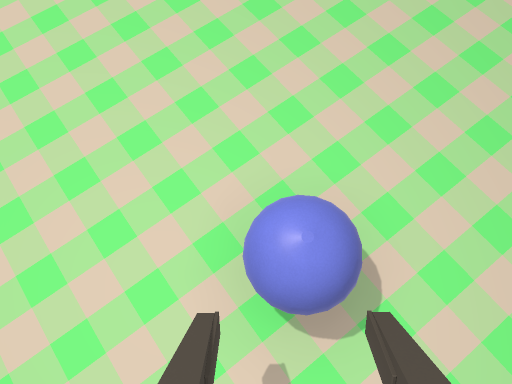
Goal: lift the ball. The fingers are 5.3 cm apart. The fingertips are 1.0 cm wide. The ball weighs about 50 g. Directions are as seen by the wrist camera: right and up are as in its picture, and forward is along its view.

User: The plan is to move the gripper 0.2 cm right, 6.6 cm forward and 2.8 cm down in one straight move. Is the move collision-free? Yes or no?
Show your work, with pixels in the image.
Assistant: Path of the gripper's tip: (292, 321) to (284, 334)
Height above the table: 5.6 cm to -1.6 cm
After 5.4 cm, a finger hits the table at (341, 339).
Answer: No
